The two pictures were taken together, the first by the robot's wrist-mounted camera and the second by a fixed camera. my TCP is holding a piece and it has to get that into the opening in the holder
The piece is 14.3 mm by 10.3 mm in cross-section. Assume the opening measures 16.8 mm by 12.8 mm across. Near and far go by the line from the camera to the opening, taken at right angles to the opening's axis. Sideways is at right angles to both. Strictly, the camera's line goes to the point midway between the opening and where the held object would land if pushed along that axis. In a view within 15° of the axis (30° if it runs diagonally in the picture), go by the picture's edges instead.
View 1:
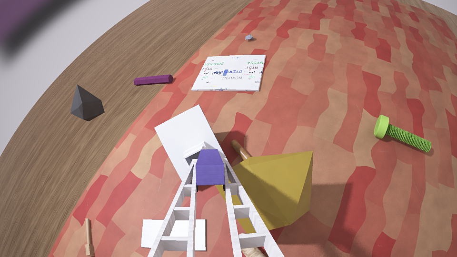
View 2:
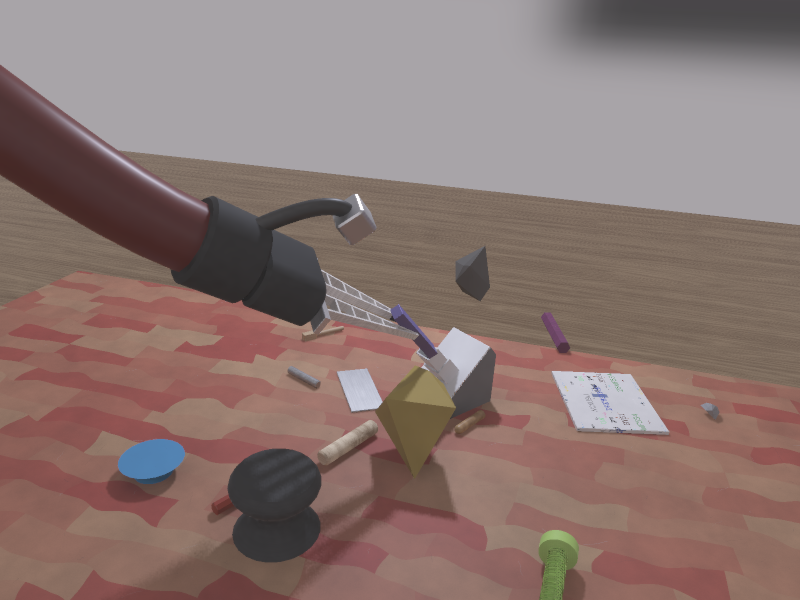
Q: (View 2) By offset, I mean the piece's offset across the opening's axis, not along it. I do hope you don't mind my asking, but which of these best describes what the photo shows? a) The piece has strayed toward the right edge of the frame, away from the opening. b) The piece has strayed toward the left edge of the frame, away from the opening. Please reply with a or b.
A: a
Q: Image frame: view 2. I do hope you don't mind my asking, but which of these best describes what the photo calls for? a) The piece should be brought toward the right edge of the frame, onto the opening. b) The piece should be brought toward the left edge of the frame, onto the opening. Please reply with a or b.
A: b
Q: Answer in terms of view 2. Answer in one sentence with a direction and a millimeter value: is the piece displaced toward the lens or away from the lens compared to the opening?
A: It is displaced 12.9 mm toward the lens.
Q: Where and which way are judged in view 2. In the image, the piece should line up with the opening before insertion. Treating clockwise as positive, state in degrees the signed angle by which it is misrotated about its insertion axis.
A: +26°
